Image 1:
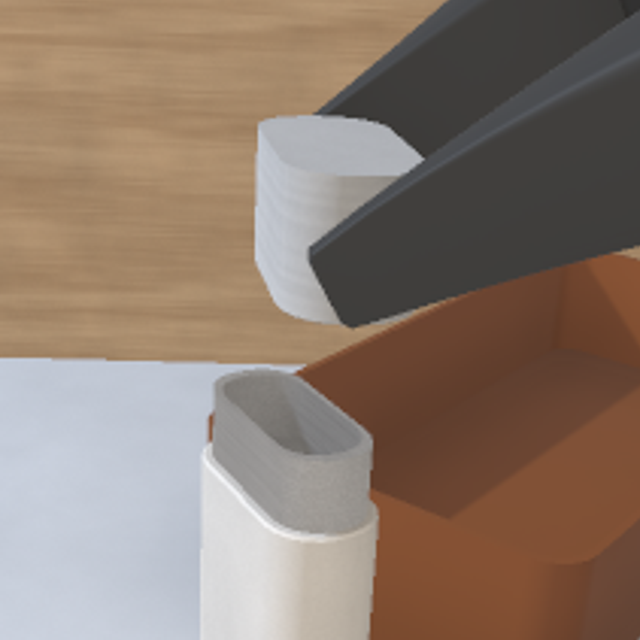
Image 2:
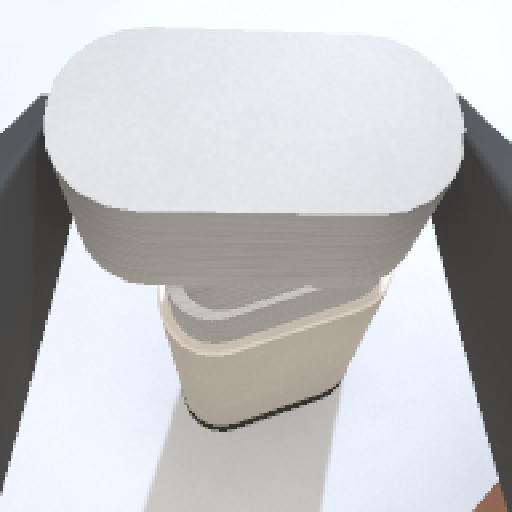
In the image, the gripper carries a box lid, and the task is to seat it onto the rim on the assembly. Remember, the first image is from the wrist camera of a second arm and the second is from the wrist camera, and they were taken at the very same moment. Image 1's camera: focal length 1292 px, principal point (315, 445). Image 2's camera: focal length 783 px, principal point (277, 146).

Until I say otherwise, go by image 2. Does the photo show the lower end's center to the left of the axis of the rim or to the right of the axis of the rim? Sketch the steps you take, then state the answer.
Lower end at (249, 204), rim at (281, 245)
Gap along the axis ≈ 28.7 mm
Pushed straight on, it lands at (247, 274)
Its miss has a component of 31.7 px to the left
Scale that way ≈ 5.69 px/mm
Offset = 31.7 / 5.69 = 5.6 mm
Answer: left
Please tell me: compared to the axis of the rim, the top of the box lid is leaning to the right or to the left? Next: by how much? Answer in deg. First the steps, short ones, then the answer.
Lower end at (249, 204)
20 mm back along its center line: (256, 135)
If it were straight, that would be at (251, 134)
The difference has a component of 5.3 px to the right
At about 8.37 px/mm, that's 5.3 / 8.37 = 0.6 mm
Its top leans asin(0.6 / 20) = 2° that way, so its lower end points to the left
Answer: right, 2°
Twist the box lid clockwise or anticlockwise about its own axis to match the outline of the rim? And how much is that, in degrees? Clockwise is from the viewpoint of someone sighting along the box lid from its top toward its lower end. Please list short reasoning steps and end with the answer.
Across its lower end, its midline runs from (78, 202) to (415, 207)
Matched to the rim, that would run from (81, 252) to (402, 161)
So it's rolled about 18° clockwise
Answer: anticlockwise, 18°
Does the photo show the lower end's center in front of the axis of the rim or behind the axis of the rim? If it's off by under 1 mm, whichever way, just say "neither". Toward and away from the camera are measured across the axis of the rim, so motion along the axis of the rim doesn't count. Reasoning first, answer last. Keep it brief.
Image 2: lower end at (249, 204), rim at (281, 245)
Image 1: lower end at (331, 280), rim at (290, 412)
Let g be the gap along the axis, d the offset away from image 2's camera, and s the offset to the right in image 2
s ≈ -5.6 mm
In image 2 it looks 5.1 mm out along the axis: 0.37 g + 0.93 d + 0.05 s = 5.1
In image 1 it looks 23.8 mm out along the axis: 0.9 g - 0.04 d + 0.43 s = 23.8
Solving: g = 28.9 mm, d = -5.7 mm
Answer: in front
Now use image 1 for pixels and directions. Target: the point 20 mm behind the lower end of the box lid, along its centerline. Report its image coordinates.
(337, 169)
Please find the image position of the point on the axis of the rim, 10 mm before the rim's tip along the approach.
(292, 364)
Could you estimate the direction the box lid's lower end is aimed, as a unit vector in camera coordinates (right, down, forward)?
[-0.05, 0.91, 0.42]
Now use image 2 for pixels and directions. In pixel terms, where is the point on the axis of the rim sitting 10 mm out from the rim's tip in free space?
(284, 223)
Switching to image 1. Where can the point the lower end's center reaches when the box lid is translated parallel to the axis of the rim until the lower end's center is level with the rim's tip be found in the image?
(322, 424)
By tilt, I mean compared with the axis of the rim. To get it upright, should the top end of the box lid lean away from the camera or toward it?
toward
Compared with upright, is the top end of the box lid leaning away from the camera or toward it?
away
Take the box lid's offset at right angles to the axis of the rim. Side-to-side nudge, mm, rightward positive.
-6.3 mm
